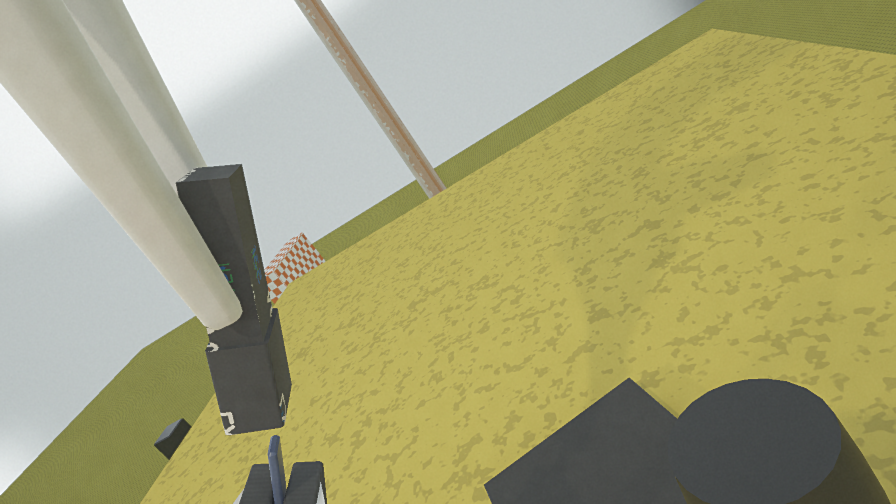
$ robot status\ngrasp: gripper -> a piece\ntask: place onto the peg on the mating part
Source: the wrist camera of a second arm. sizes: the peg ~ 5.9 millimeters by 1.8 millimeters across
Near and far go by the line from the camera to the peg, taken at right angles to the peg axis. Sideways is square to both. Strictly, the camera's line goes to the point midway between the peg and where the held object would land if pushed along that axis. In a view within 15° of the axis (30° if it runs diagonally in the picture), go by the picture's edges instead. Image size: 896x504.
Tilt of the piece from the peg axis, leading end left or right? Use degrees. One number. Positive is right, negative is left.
+3.0

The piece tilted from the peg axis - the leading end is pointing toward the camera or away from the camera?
Toward

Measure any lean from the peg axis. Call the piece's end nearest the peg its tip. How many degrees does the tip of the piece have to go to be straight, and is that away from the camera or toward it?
3.3°, away from the camera

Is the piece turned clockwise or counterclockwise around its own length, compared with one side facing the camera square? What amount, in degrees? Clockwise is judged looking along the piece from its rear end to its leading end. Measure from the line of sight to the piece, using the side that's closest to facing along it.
Clockwise, 14.7°

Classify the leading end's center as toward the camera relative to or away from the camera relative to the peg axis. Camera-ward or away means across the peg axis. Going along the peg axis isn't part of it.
Away

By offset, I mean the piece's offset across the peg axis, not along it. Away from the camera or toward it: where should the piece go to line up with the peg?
Toward it

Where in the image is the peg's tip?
(273, 443)

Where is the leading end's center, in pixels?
(260, 408)

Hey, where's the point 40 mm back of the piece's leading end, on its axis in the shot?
(218, 210)

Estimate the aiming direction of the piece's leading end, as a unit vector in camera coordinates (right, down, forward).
[0.06, 0.93, 0.35]

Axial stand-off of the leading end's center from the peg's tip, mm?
7.5 mm

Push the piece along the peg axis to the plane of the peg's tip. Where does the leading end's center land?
(265, 439)

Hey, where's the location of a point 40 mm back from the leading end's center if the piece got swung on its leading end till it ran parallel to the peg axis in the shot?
(232, 212)
